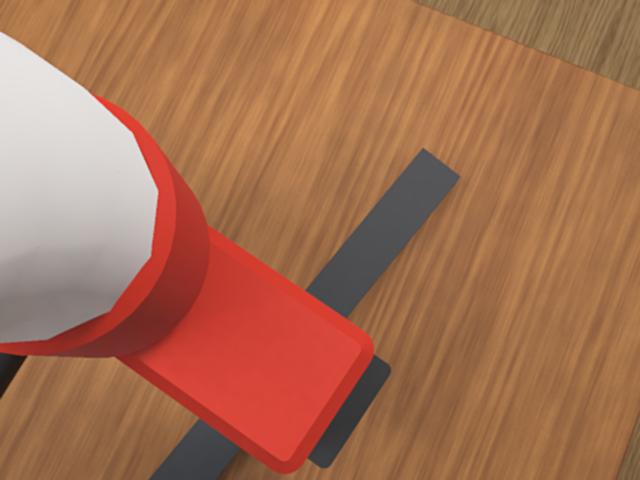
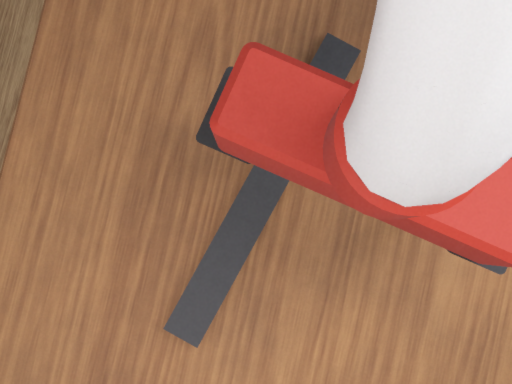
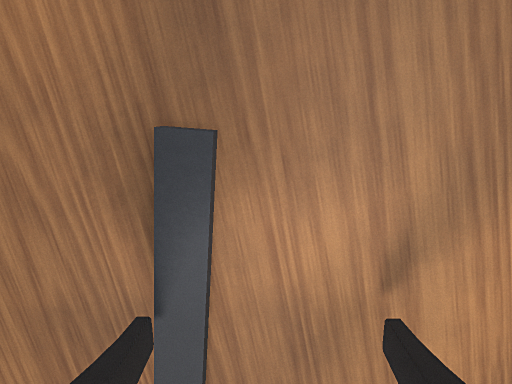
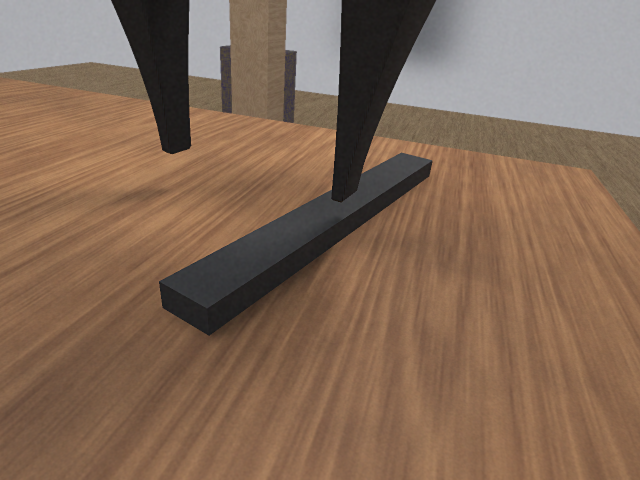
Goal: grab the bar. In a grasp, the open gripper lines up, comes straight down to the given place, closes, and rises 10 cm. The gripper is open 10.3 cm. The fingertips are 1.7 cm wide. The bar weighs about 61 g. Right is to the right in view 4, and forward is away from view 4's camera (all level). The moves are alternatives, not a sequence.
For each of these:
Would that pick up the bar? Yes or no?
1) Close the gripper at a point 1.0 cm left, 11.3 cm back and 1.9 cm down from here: No
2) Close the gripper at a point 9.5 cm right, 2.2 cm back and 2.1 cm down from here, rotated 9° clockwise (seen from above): No
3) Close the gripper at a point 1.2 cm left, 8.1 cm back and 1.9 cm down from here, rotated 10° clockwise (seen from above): Yes
